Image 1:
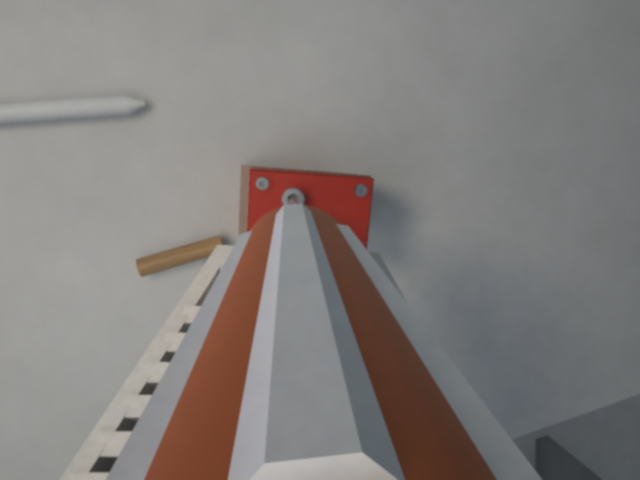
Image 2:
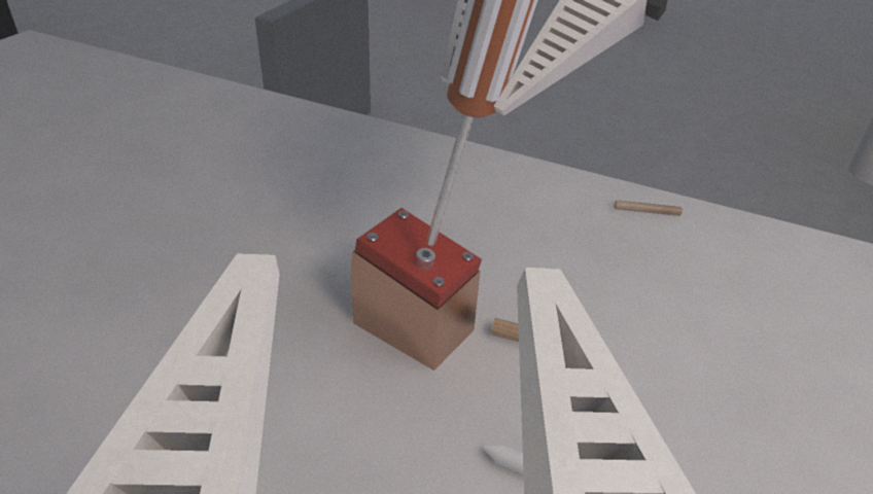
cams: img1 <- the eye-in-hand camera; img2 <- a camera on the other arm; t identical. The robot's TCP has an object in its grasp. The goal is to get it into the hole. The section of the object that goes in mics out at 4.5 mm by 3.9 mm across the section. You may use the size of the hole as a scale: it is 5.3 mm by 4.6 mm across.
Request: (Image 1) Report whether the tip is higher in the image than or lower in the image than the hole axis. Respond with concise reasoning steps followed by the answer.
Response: Tip at x=292, y=203, hole at x=293, y=199
Gap along the axis ≈ 7.1 mm
Pushed straight in, it lands at x=292, y=202
Its miss has a component of 2.4 px toward the bottom of the picture
Scale that way ≈ 2.49 px/mm
Offset = 2.4 / 2.49 = 1.0 mm
Answer: Lower
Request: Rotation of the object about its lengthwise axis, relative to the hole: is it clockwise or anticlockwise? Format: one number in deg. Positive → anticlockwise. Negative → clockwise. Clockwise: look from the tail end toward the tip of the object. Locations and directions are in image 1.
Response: 1
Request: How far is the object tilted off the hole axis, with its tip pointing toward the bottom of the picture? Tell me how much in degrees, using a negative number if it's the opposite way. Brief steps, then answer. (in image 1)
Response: Tip at x=292, y=203
50 mm back along its center line: x=294, y=230
If it were straight, that would be at x=300, y=222
The difference has a component of 7.5 px toward the bottom of the picture
At about 3.79 px/mm, that's 7.5 / 3.79 = 2.0 mm
Its tail end leans asin(2.0 / 50) = 2° that way, so its tip points toward the top of the picture
Answer: -2
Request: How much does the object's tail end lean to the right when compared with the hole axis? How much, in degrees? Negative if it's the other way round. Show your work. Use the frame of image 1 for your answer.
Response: Tip at x=292, y=203
50 mm back along its center line: x=294, y=230
If it were straight, that would be at x=300, y=222
The difference has a component of 5.3 px to the left
At about 3.83 px/mm, that's 5.3 / 3.83 = 1.4 mm
Its tail end leans asin(1.4 / 50) = 2° that way, so its tip points to the right
Answer: -2
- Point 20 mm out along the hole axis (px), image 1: x=295, y=204
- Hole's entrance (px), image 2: x=426, y=254
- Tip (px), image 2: x=430, y=242
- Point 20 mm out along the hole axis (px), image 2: x=433, y=223
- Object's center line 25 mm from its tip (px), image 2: x=442, y=202
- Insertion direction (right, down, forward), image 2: [-0.18, 0.71, 0.68]
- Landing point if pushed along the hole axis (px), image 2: x=428, y=253
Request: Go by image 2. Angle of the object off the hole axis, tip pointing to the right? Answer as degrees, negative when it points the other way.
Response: -2
